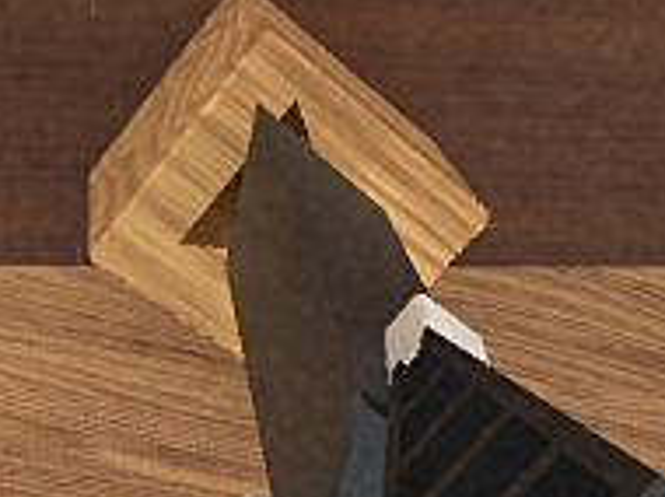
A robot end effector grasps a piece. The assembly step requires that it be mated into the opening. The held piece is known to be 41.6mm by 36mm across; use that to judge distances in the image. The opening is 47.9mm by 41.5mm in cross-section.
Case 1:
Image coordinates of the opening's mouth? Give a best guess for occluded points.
[277, 204]

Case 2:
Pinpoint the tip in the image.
[288, 192]

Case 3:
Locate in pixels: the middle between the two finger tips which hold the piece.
[346, 437]

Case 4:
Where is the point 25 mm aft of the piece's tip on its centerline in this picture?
[304, 235]

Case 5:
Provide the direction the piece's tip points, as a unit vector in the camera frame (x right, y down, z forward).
[-0.16, -0.54, 0.82]

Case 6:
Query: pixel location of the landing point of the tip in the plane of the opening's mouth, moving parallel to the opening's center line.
[278, 166]

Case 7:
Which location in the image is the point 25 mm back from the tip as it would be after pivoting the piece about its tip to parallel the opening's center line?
[305, 234]

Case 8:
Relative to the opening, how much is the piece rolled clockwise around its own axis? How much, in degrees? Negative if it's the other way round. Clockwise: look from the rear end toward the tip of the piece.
-28

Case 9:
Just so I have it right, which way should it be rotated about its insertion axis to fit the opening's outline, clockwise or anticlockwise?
Clockwise

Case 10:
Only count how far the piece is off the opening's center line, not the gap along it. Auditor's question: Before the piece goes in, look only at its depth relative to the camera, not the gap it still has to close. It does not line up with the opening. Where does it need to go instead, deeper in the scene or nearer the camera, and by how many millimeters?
Deeper in the scene, 9 mm

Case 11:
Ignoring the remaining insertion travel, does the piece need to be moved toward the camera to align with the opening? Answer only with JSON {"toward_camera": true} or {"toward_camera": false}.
{"toward_camera": false}

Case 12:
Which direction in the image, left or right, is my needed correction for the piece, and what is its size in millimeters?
Left, 4 mm

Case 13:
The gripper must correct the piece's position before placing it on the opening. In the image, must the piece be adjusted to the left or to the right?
To the left

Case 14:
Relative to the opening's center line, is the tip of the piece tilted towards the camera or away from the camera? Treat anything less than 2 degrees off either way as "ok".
ok

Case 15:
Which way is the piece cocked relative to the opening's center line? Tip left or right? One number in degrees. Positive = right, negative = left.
1
